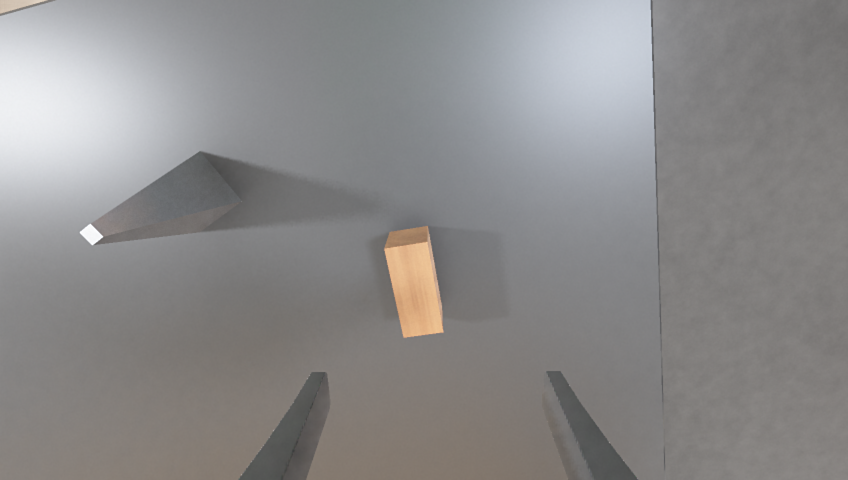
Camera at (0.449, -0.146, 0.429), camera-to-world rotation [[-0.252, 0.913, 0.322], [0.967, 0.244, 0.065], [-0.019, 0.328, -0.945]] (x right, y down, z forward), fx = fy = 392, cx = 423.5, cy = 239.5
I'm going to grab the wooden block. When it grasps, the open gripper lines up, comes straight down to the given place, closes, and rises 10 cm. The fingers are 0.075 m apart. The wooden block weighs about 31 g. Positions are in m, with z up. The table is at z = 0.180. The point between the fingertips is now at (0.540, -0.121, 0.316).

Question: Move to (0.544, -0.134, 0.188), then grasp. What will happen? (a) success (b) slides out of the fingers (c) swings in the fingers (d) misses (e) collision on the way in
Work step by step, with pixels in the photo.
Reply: Open fingertips: (356, 256) and (469, 255)
Their height above the table: 0.008 m
Way in: clear.
The fingers overlap it by 0.024 m from their tips.
Width at the pads: 0.027 m
Once gripped, the pads press on it head-on.
Weight: about 31 g
Center of mass: (415, 280), 0.014 m horizontally from the middle of where it's gripped
The pads can hold that.
Answer: a
